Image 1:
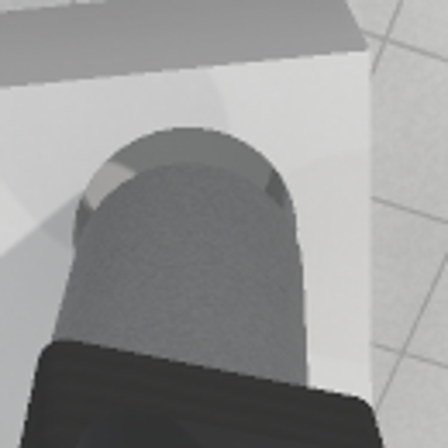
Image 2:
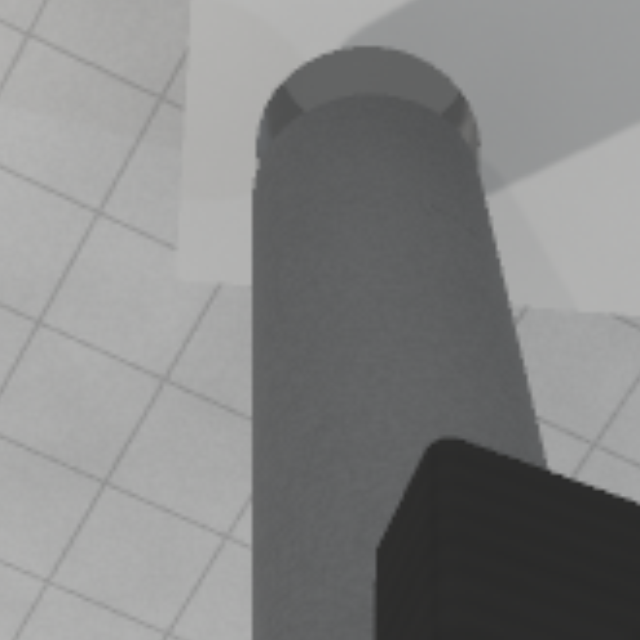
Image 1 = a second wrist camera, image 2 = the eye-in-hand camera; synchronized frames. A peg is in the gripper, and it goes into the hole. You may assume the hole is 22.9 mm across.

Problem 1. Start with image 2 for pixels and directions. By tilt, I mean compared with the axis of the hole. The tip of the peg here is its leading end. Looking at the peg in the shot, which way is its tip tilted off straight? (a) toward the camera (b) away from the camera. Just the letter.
a
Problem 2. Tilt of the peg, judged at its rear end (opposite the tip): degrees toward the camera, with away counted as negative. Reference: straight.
-2°
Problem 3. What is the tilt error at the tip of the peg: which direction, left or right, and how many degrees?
Left, 5°
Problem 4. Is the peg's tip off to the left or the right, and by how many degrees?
The left, 5°
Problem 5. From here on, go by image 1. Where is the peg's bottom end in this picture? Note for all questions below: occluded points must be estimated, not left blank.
[187, 277]
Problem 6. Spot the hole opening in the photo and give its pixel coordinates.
[184, 239]
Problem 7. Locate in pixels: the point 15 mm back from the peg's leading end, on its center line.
[180, 339]
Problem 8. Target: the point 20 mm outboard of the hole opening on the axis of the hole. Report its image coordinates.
[194, 320]
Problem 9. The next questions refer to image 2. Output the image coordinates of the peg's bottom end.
[367, 196]
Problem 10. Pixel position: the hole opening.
[368, 149]
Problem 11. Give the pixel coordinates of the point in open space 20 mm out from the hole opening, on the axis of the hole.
[363, 246]
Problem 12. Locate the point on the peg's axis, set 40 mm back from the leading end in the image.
[397, 459]
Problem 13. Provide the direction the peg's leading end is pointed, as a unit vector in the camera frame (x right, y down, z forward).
[-0.08, -0.34, 0.94]
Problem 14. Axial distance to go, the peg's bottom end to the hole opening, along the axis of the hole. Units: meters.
0.010 m
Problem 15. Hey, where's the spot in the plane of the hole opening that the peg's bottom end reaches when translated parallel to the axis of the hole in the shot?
[369, 150]
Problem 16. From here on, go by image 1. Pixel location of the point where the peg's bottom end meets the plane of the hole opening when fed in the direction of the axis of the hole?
[183, 238]
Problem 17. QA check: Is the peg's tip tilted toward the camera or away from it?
The tip is tilted 2° away from the camera.
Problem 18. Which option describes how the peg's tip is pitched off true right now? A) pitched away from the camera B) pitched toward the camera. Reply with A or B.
A
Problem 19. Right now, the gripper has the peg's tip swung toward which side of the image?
Right
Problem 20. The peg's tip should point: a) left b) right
a
